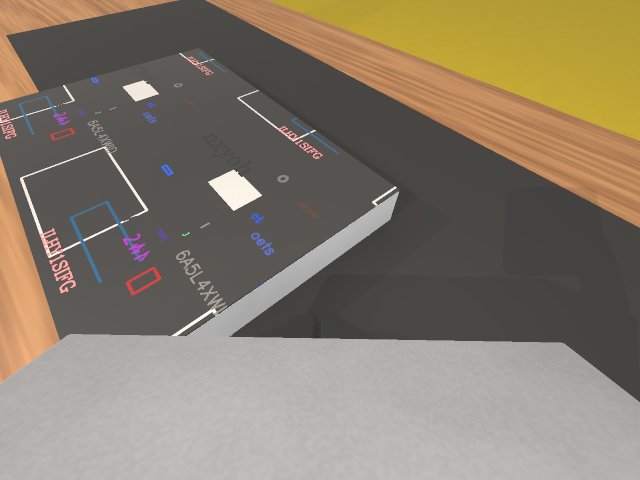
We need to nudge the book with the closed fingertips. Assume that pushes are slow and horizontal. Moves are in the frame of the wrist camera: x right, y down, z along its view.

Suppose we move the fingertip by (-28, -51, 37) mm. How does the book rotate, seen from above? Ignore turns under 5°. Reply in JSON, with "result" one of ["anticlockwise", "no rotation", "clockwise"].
{"result": "anticlockwise"}
